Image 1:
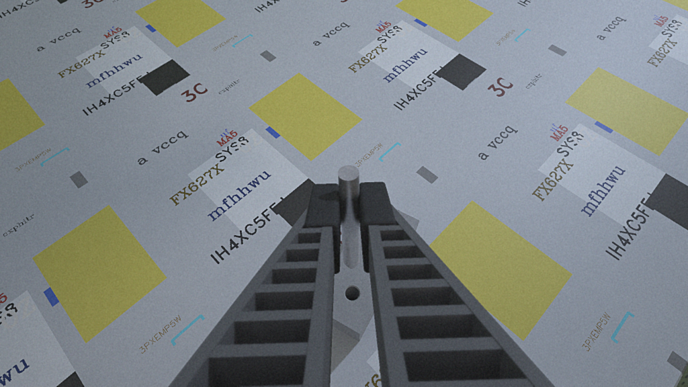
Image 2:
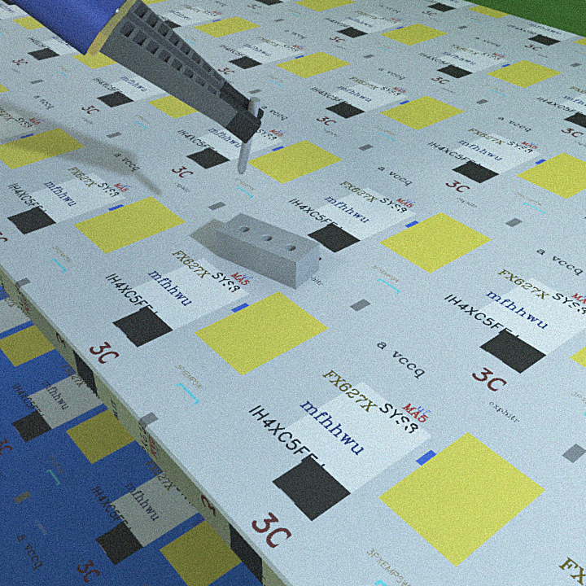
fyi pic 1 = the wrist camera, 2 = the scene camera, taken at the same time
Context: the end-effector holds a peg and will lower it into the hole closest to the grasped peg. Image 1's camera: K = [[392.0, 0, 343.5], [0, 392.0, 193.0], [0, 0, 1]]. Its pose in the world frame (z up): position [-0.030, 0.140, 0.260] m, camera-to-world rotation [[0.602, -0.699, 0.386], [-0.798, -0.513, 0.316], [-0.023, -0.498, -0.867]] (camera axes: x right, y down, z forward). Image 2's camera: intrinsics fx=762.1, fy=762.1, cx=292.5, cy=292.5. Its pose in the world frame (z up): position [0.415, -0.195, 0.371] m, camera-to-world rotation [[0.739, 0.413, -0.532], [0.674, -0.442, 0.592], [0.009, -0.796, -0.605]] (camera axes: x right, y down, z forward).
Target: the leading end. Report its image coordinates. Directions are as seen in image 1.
(351, 265)

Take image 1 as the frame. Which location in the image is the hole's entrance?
(352, 293)

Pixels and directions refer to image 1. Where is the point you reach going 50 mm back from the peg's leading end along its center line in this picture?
(349, 197)

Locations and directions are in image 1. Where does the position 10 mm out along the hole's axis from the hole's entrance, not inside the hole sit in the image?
(352, 288)

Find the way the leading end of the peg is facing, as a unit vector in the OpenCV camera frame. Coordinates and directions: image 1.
[0.03, 0.66, 0.75]

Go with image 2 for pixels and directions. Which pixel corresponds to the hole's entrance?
(244, 228)

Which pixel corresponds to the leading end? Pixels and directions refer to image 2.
(240, 173)

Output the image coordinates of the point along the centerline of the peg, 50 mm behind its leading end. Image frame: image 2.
(251, 116)

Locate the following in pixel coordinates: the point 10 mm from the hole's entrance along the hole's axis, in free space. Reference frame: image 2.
(243, 218)

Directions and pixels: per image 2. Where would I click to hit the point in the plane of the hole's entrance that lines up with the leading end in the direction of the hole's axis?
(242, 228)

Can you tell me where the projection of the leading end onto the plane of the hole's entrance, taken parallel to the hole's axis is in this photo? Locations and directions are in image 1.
(352, 294)

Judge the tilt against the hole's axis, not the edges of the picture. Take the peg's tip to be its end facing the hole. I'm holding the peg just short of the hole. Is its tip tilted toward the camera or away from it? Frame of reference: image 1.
Toward the camera.

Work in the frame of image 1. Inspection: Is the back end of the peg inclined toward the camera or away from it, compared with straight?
The back end is inclined 12° away from the camera.
